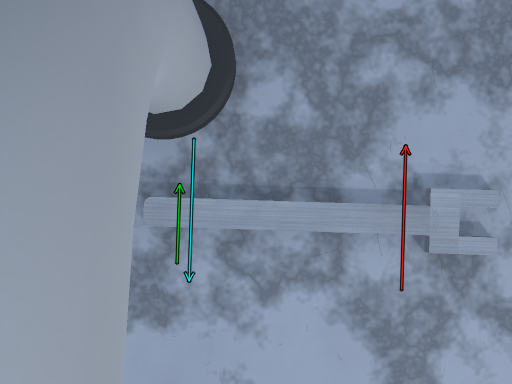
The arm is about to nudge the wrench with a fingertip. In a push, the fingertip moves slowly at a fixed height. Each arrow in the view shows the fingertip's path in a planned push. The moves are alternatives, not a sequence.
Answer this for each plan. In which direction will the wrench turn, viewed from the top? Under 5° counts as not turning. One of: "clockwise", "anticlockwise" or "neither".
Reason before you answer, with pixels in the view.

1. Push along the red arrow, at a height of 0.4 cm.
Center of mass: (336, 217)
Path: (401, 289) to (405, 146)
Looking along the push, its line passes 4.1 cm right of the center of mass.
Pushing on the right turns it counterclockwise.
Answer: anticlockwise

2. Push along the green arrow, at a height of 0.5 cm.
Center of mass: (336, 217)
Path: (177, 263) to (179, 184)
Looking along the push, its line passes 9.6 cm left of the center of mass.
Pushing on the left turns it clockwise.
Answer: clockwise
